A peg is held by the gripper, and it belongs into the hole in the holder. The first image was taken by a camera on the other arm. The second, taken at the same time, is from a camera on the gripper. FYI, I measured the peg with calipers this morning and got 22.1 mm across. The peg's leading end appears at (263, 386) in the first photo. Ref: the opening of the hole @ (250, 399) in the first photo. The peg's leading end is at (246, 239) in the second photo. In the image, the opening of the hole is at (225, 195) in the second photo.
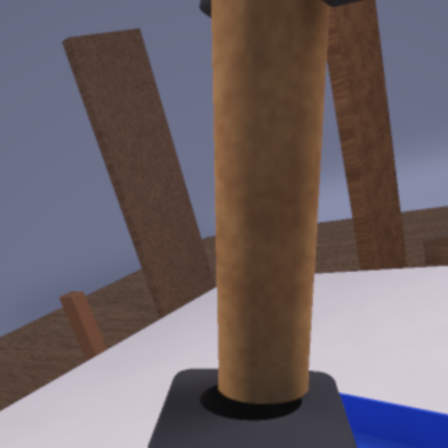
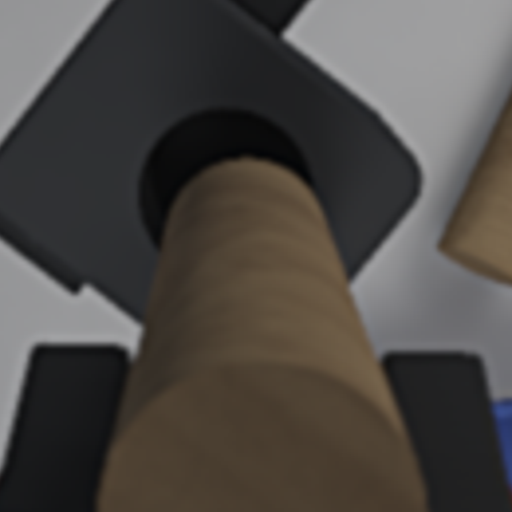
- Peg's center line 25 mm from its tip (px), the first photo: (265, 283)
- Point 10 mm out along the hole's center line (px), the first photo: (251, 359)
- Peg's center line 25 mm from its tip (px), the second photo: (248, 273)
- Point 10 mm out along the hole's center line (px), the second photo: (223, 205)
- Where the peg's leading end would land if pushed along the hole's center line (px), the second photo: (246, 238)
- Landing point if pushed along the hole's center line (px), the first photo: (263, 389)

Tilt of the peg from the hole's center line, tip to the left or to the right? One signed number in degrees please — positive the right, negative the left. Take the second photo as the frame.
-1

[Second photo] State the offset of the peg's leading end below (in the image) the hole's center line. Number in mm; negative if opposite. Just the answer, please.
6.0

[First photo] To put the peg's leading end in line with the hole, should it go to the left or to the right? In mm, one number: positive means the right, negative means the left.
-2.9
